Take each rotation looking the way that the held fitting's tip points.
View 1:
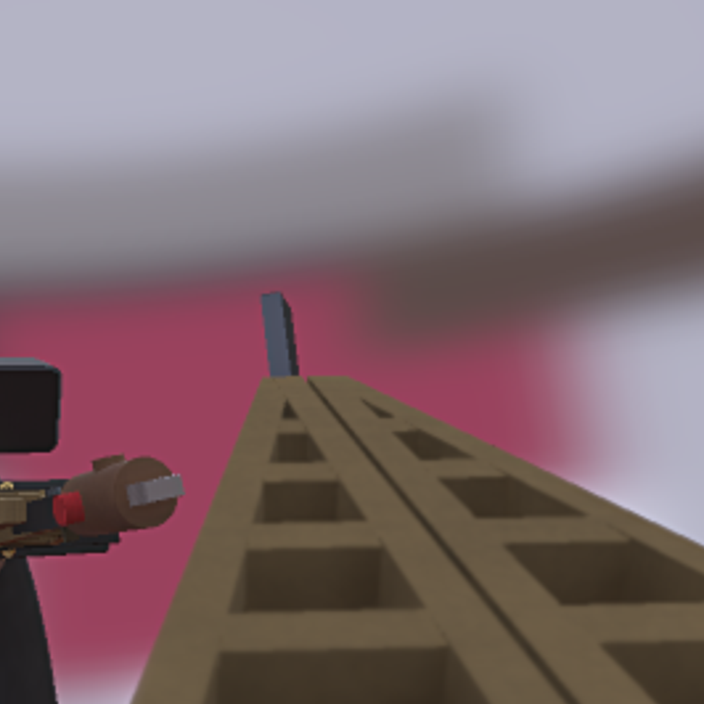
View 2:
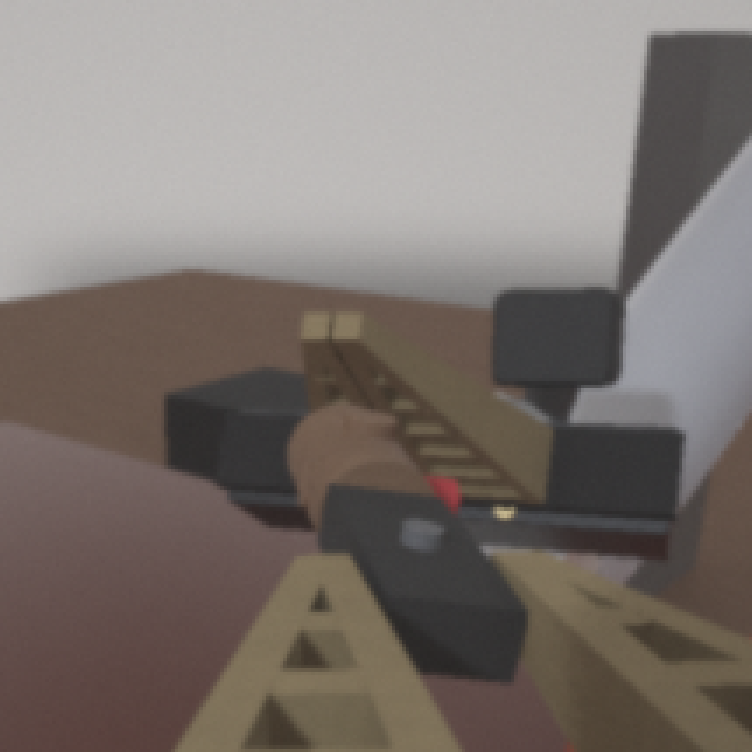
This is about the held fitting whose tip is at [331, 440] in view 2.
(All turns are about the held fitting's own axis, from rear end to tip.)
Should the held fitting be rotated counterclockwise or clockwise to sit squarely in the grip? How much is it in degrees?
Counterclockwise, 9.0 degrees
